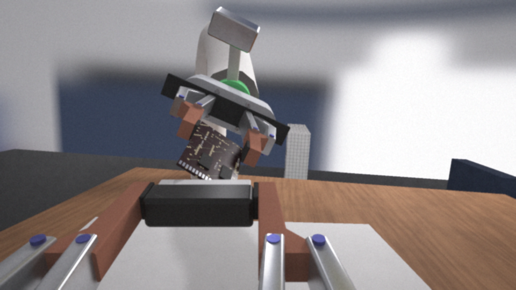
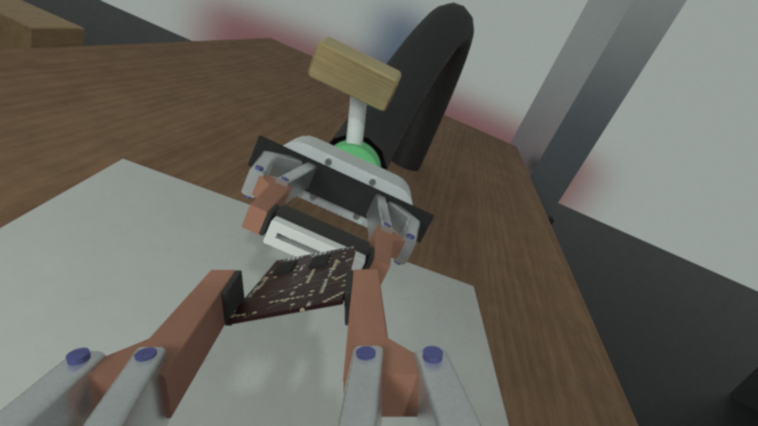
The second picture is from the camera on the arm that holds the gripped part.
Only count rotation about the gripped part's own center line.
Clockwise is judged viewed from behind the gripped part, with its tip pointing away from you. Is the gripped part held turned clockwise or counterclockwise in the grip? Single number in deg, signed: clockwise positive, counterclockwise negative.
-11
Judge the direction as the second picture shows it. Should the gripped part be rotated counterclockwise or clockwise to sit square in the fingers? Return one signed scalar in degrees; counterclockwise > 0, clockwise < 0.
-11
